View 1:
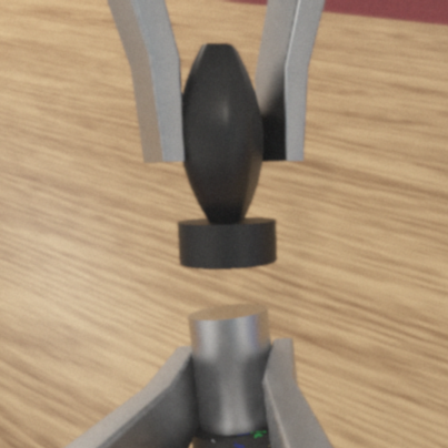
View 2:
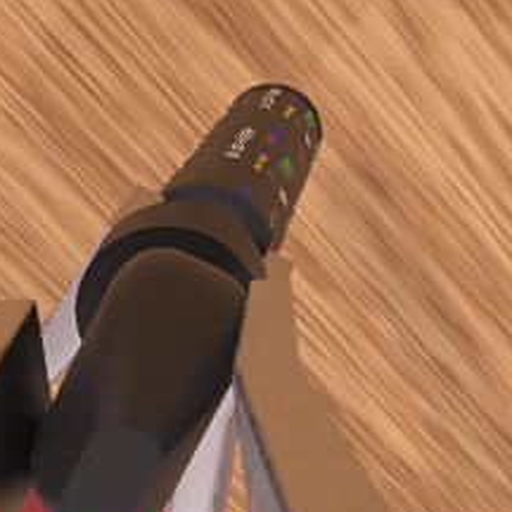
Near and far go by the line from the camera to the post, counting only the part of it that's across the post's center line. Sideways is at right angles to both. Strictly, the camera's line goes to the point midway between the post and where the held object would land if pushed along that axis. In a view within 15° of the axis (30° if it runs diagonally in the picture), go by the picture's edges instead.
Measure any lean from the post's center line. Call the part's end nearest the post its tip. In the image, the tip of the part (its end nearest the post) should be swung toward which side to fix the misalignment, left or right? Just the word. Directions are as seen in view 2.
right
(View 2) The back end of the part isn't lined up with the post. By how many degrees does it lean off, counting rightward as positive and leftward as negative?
+4.4°
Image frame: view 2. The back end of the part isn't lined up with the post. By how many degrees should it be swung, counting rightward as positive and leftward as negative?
-4.4°
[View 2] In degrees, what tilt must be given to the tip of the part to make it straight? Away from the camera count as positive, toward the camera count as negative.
+1.7°
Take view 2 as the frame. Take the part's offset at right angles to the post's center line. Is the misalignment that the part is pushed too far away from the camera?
No
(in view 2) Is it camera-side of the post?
Yes.
